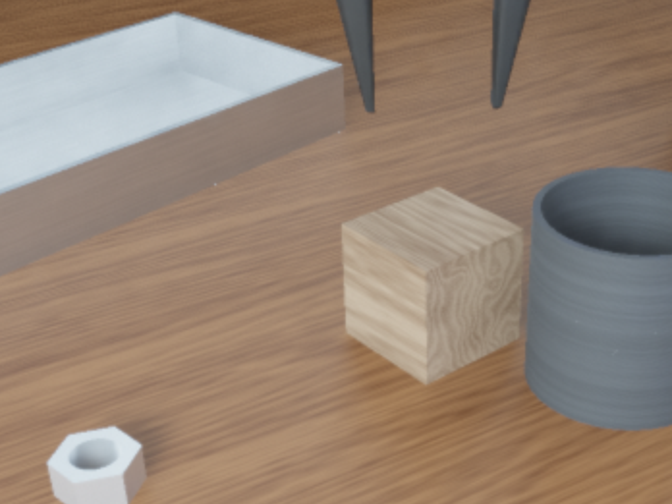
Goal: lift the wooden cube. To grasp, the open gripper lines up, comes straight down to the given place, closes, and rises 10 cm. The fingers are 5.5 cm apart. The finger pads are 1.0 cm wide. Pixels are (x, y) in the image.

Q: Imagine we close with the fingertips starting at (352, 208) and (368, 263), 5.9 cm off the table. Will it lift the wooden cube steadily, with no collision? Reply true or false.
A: false
